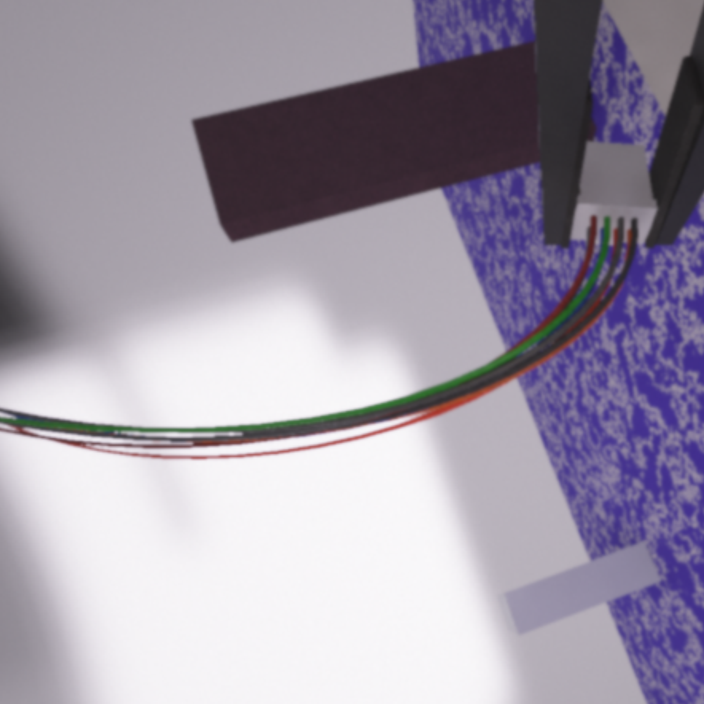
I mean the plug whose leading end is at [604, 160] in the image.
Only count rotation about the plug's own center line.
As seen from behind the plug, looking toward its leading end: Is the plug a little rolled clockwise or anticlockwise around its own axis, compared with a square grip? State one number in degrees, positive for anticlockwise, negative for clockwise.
-4
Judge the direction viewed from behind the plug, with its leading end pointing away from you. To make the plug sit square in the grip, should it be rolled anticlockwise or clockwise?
Anticlockwise
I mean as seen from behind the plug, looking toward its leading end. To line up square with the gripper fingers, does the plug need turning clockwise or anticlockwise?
Anticlockwise
